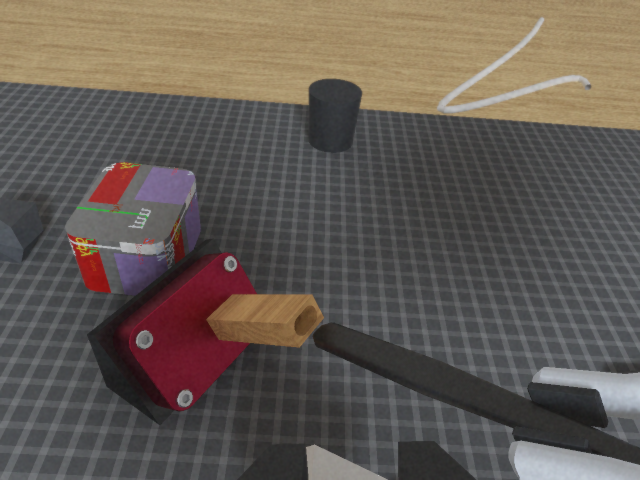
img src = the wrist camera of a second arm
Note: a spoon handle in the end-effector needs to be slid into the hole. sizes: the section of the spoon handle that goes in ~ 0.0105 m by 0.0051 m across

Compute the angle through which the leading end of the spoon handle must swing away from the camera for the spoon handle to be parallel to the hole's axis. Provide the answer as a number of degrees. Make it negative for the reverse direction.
-12

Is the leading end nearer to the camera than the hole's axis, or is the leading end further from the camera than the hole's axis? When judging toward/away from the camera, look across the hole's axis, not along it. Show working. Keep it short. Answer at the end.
Leading end at x=319, y=332, hole at x=305, y=320
Gap along the axis ≈ 3.3 mm
Pushed straight in, it lands at x=312, y=331
Its miss has a component of 7.2 px further from the camera
Scale that way ≈ 1.96 px/mm
Offset = 7.2 / 1.96 = 3.7 mm
So: Further

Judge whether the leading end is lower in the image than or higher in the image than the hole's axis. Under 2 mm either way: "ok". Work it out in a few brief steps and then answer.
Leading end at x=319, y=332, hole at x=305, y=320
Gap along the axis ≈ 3.3 mm
Pushed straight in, it lands at x=312, y=331
Its miss has a component of 11.0 px toward the bottom of the picture
Scale that way ≈ 2.9 px/mm
Offset = 11.0 / 2.9 = 3.8 mm
So: Lower

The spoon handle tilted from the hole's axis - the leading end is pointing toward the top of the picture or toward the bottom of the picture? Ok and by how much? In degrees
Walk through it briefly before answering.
Leading end at x=319, y=332
50 mm back along its center line: x=425, y=375
If it were straight, that would be at x=451, y=340
The difference has a component of 34.6 px toward the bottom of the picture
At about 3.73 px/mm, that's 34.6 / 3.73 = 9.3 mm
Its rear end leans asin(9.3 / 50) = 11° that way, so its leading end points toward the top of the picture
So: 11° up

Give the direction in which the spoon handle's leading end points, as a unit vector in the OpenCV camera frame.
[-0.57, -0.08, 0.82]
